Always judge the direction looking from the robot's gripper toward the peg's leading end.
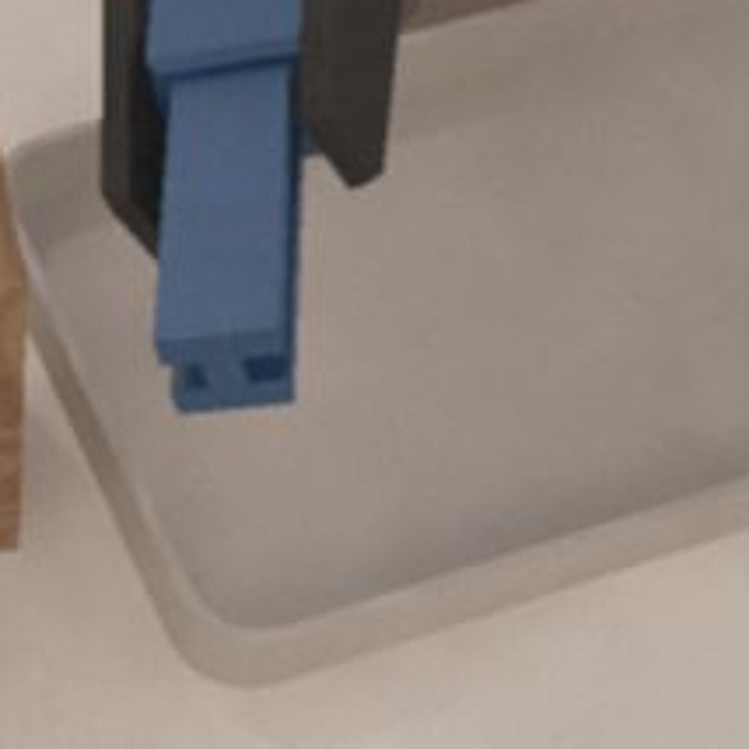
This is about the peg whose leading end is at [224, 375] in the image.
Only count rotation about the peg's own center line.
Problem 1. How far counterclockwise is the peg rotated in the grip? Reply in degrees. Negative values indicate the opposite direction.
19
